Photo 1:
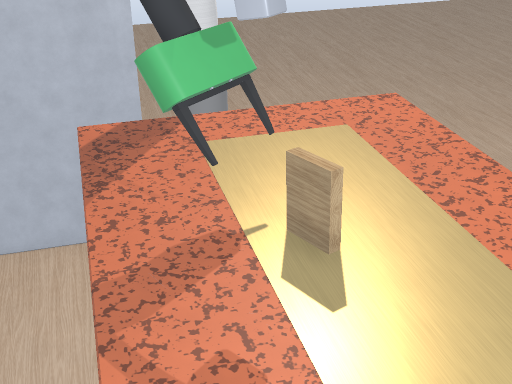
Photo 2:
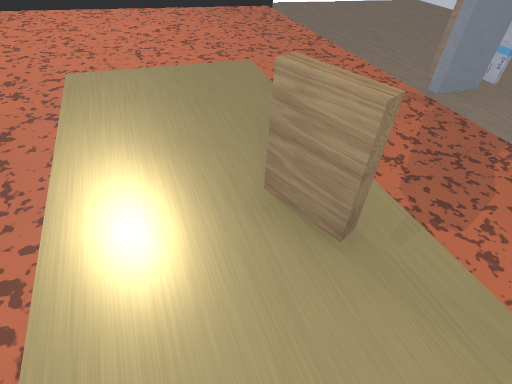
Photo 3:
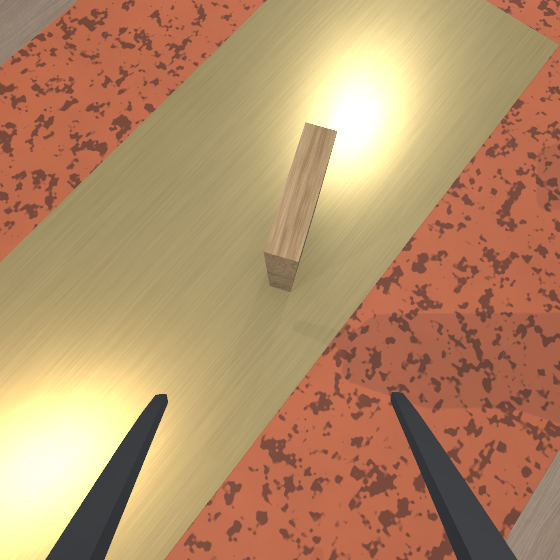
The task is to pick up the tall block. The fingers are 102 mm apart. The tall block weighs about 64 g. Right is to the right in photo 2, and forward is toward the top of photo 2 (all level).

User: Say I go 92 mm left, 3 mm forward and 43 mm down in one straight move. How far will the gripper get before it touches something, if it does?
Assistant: About 90 mm
